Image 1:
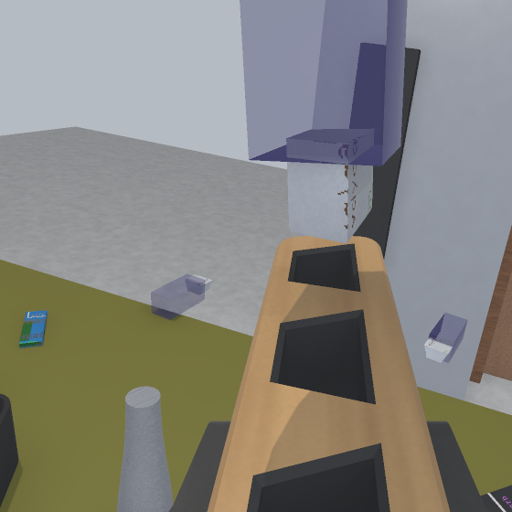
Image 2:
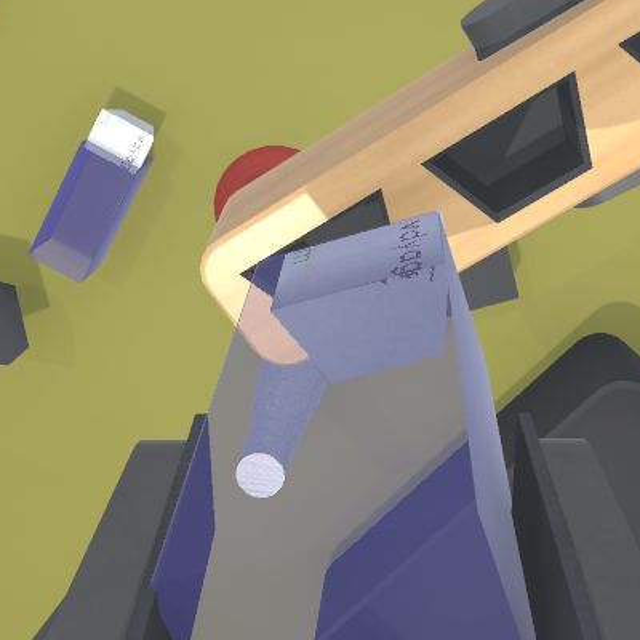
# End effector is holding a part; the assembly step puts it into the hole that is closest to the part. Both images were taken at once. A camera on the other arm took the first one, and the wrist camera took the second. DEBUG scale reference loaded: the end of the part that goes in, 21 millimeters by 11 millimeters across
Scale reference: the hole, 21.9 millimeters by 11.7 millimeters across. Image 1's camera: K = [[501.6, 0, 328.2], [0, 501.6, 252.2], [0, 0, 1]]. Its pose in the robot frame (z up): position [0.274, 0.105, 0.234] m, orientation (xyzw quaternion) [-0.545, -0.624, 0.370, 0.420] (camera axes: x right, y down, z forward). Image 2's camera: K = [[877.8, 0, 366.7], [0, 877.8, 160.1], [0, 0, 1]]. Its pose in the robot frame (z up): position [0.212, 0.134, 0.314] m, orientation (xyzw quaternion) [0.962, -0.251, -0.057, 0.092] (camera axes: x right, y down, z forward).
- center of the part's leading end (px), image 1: x=330, y=223
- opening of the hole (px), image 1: x=323, y=265
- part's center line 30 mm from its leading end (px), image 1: x=330, y=42
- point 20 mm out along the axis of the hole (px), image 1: x=323, y=166
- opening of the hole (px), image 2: x=334, y=268
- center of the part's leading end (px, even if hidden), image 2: x=375, y=267
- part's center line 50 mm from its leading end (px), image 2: x=364, y=556
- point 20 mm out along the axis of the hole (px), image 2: x=329, y=337
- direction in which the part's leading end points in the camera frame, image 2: [0.03, -0.33, 0.95]
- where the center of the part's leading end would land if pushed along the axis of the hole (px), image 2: x=375, y=233
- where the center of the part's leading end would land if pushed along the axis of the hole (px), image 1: x=330, y=281
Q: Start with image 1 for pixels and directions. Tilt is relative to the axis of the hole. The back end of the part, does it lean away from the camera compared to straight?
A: Yes
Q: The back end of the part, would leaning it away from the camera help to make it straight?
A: No
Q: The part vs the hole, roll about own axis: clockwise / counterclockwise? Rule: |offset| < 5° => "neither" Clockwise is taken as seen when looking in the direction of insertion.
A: clockwise
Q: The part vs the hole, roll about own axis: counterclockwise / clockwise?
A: clockwise
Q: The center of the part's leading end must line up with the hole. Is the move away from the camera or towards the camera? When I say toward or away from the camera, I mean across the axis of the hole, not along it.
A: away
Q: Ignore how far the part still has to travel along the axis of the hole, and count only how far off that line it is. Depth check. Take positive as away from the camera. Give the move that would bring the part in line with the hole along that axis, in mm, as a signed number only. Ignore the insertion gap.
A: +7.8
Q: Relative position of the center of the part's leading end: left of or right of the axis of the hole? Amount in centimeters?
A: right, 0.13 cm
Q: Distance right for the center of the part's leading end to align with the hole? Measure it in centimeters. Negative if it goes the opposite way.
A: -0.13
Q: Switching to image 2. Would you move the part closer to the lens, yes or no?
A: No
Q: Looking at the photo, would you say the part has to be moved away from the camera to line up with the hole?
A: Yes
